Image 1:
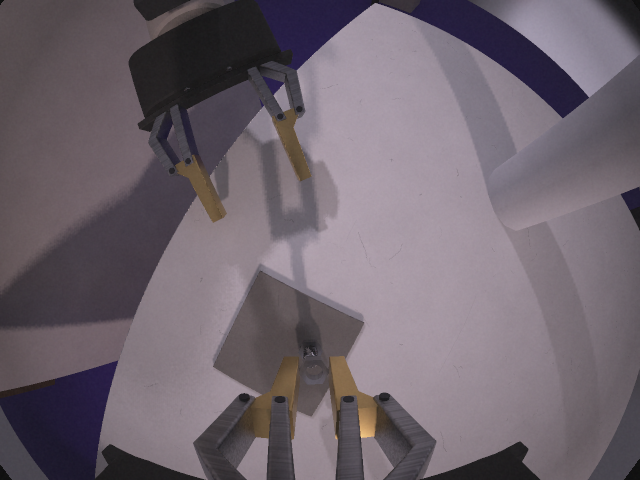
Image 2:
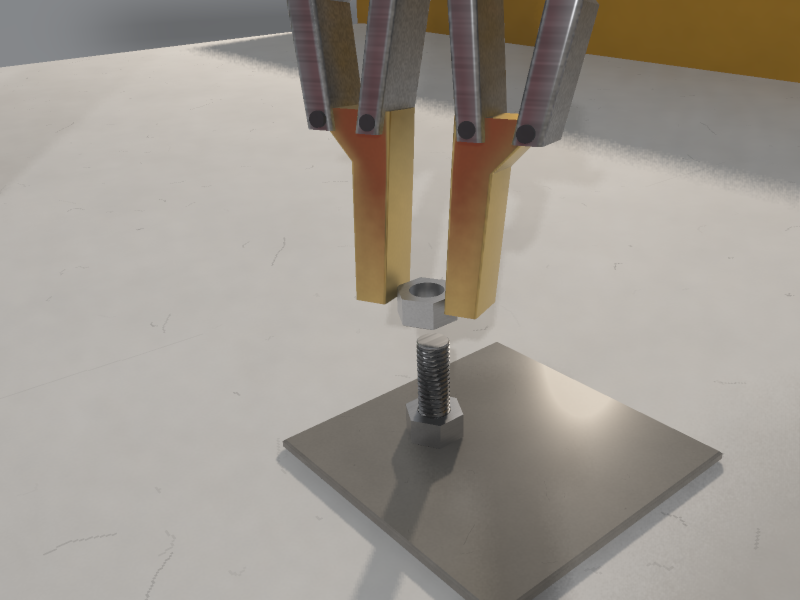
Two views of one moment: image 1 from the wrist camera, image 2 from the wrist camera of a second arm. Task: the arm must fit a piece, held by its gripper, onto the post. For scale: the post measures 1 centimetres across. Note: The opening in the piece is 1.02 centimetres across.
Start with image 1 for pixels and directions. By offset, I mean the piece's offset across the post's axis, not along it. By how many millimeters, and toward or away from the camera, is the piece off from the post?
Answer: 2.2 mm away from the camera.

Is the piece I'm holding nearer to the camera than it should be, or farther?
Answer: It's farther than it should be.

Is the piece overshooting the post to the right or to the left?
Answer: right
